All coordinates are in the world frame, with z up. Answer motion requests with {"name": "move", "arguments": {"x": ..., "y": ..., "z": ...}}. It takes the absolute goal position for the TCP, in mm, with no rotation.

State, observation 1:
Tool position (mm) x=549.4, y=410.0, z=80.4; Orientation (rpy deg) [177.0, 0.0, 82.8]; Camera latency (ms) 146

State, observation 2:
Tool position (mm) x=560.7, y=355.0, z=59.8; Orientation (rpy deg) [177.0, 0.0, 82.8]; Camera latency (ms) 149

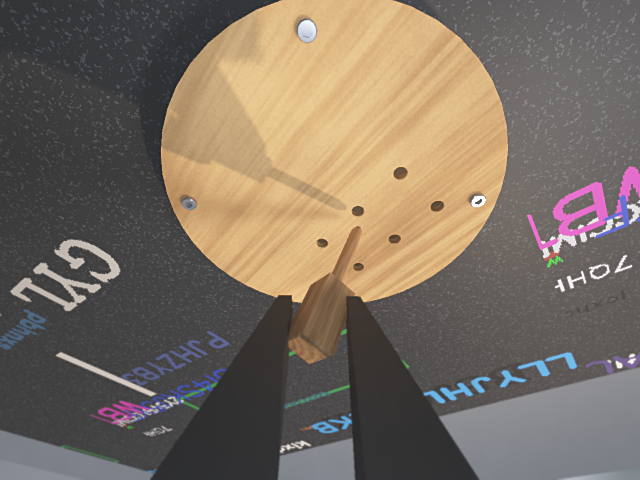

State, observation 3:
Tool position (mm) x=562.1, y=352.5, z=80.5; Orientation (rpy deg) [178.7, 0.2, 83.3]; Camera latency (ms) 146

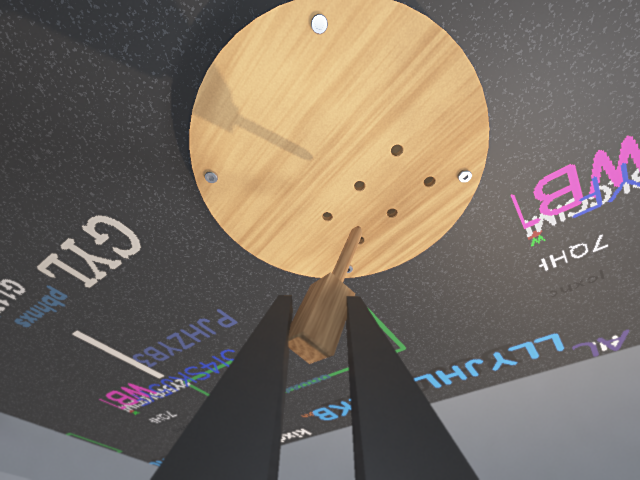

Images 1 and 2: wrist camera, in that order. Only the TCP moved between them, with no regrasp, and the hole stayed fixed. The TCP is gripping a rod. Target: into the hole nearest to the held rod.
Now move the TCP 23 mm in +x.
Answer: {"name": "move", "arguments": {"x": 585.1, "y": 352.5, "z": 80.5}}
